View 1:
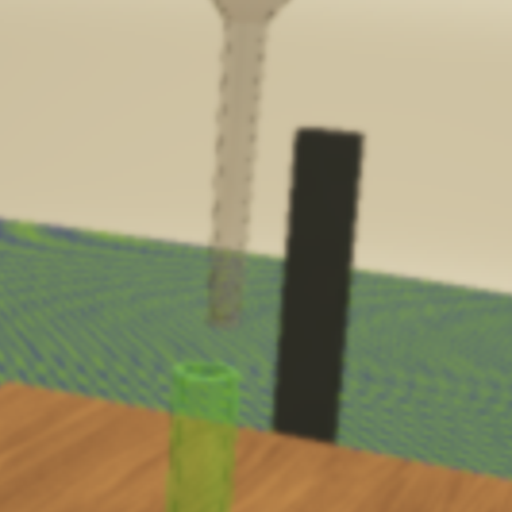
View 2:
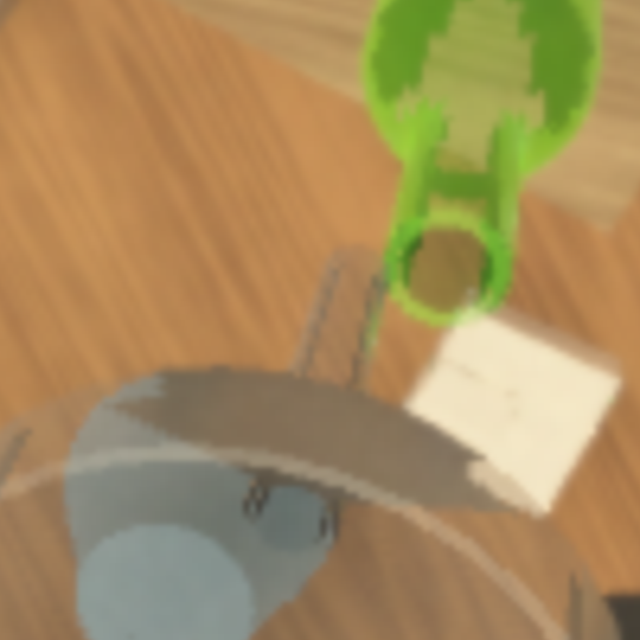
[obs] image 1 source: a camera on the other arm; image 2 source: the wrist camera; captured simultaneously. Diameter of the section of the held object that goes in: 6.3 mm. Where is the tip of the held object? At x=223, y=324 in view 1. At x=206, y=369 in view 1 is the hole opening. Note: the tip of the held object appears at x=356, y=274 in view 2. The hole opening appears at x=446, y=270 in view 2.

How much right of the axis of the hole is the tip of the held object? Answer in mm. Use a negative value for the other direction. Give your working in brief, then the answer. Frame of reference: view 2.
Tip at x=356, y=274, hole at x=446, y=270
Gap along the axis ≈ 9.2 mm
Pushed straight in, it lands at x=366, y=234
Its miss has a component of 86.4 px left
Scale that way ≈ 12.48 px/mm
Offset = 86.4 / 12.48 = 6.9 mm
So: -6.9
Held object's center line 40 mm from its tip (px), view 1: x=243, y=53
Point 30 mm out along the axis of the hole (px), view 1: x=218, y=177
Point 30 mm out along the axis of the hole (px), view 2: x=423, y=417
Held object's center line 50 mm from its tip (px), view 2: x=280, y=559
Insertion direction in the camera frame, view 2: [0.25, -0.37, 0.90]
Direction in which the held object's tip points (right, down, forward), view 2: [0.26, -0.37, 0.89]
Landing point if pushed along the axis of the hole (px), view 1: x=219, y=383
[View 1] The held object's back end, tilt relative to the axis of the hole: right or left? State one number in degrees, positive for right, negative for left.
0
